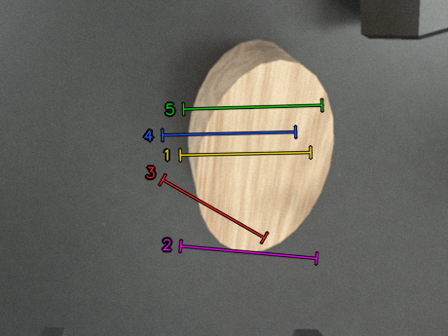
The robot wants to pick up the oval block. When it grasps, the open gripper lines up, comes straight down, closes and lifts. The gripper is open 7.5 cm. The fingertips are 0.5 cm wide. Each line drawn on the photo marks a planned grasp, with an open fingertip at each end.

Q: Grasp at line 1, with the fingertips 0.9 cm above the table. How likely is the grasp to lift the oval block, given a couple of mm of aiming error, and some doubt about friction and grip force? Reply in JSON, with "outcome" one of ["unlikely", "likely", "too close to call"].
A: {"outcome": "likely"}
